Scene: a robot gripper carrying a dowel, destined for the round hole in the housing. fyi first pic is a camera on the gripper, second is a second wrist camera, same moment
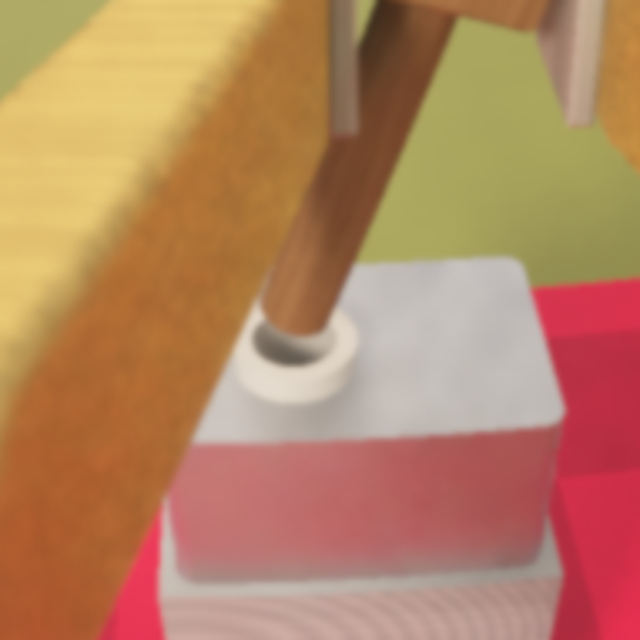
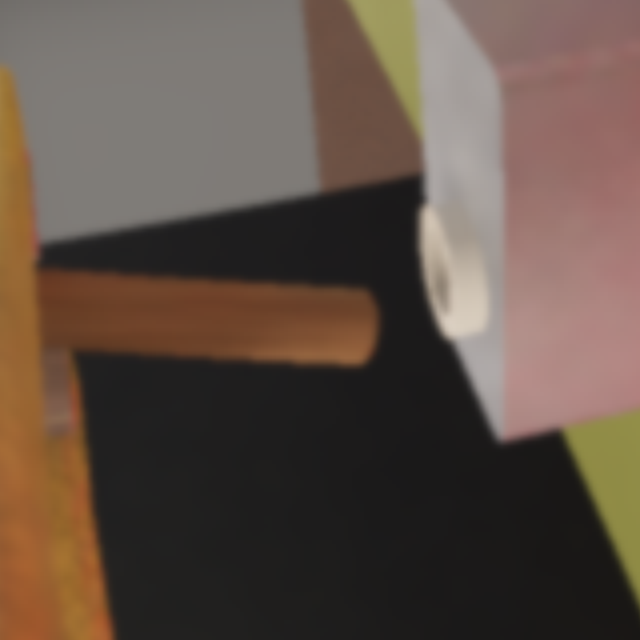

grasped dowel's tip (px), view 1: [292, 314]
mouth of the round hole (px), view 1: [294, 338]
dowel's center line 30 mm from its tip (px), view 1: [390, 74]
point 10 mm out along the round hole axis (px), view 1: [292, 268]
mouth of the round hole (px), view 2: [438, 271]
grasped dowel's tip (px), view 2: [366, 327]
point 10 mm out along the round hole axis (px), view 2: [344, 290]
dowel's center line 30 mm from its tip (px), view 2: [66, 309]
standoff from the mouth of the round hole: 9.2 mm
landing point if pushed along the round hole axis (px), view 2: [455, 309]
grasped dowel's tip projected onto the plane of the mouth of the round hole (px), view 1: [294, 379]
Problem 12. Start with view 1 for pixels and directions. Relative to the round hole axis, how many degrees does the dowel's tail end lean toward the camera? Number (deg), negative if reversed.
2
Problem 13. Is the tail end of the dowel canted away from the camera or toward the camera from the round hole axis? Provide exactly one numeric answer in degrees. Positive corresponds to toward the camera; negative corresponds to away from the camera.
2
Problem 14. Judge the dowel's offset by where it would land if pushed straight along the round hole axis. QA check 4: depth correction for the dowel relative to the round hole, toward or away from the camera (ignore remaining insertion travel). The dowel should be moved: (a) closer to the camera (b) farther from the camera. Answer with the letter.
b
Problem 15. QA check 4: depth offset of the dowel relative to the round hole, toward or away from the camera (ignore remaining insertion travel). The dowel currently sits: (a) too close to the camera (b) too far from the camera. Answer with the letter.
a
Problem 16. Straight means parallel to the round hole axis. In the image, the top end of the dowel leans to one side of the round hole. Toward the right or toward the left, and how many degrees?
Toward the right, 18°
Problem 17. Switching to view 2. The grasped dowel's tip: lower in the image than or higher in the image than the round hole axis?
lower
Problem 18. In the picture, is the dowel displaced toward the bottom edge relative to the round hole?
Yes
